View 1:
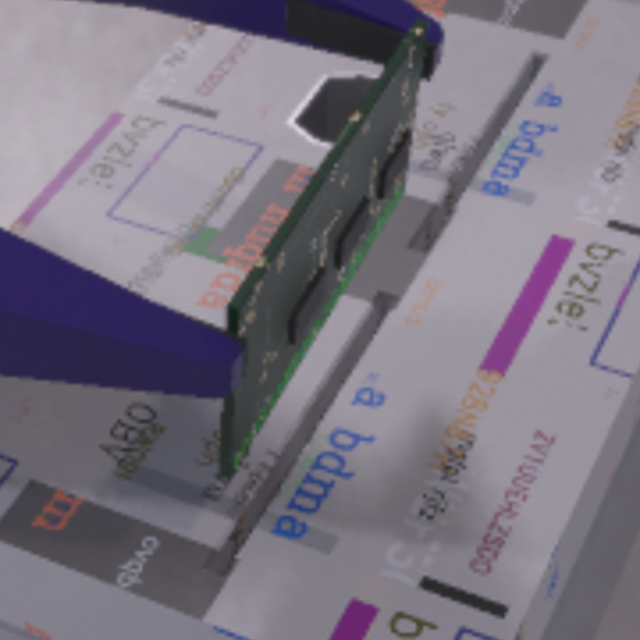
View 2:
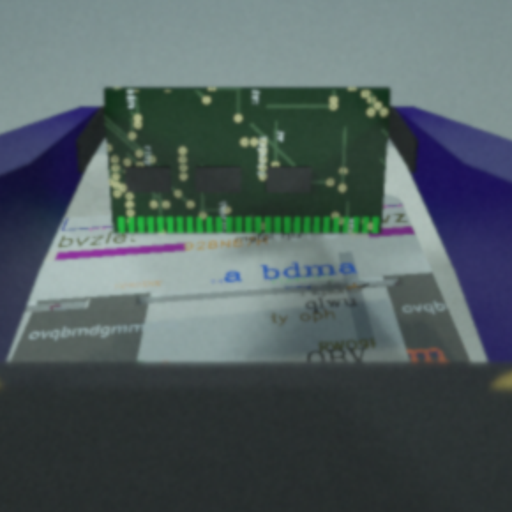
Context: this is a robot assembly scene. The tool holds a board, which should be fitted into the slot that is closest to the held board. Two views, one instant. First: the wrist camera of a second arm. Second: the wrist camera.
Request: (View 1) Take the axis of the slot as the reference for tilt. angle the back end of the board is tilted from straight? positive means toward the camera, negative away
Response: +7°

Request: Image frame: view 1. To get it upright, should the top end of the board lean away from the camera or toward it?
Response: away

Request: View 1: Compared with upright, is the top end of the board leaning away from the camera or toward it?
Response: toward

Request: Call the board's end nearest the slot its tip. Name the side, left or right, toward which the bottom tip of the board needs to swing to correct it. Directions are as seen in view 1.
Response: right

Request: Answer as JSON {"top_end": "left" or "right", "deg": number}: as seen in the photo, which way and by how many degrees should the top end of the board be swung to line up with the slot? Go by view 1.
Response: {"top_end": "left", "deg": 3}

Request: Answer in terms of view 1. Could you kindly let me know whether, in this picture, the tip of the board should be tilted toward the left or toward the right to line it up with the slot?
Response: The tip should be tilted toward the right.

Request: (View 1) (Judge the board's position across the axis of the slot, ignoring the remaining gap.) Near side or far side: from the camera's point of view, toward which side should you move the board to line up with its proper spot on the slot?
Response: Near side

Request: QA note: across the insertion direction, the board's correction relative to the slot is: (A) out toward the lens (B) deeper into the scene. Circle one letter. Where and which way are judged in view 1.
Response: A

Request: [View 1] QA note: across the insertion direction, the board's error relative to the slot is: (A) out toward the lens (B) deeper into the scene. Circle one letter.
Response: B

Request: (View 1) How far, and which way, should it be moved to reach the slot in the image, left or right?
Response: 1.0 mm left

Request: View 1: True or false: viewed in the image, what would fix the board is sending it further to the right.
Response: False

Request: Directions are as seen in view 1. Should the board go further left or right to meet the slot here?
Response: left
